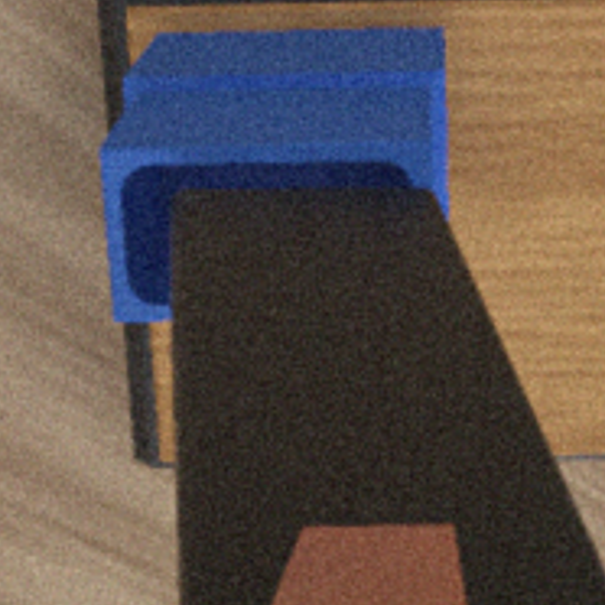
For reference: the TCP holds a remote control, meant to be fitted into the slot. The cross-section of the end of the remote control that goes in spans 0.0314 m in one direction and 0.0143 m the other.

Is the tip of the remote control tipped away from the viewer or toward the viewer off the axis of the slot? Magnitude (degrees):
toward, 1 degree

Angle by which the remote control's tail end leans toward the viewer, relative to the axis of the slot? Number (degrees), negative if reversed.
-1

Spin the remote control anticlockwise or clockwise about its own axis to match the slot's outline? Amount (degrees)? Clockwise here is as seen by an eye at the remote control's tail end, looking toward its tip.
anticlockwise, 4 degrees

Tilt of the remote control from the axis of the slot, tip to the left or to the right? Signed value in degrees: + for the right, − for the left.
-9

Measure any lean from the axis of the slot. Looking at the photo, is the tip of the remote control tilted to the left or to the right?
To the left.

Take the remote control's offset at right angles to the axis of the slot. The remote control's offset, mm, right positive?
4 mm

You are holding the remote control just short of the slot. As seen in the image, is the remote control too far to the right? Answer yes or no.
Yes

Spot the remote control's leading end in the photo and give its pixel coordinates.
[304, 245]

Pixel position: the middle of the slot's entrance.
[268, 234]

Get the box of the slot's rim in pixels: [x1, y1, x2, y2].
[117, 159, 416, 306]

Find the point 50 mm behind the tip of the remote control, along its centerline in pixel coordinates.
[350, 448]

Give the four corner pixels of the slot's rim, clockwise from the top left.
[117, 165], [412, 159], [416, 301], [128, 306]

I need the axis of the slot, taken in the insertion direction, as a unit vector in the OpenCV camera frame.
[0.01, -0.31, 0.95]

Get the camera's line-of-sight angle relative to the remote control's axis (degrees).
22 degrees

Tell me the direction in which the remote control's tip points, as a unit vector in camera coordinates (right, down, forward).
[-0.14, -0.36, 0.92]

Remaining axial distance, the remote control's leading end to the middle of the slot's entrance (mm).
3 mm

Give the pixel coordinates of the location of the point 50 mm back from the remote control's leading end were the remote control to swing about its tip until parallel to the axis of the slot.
[264, 419]

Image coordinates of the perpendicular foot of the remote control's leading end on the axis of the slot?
[266, 243]

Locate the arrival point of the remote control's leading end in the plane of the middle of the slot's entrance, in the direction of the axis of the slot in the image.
[306, 236]
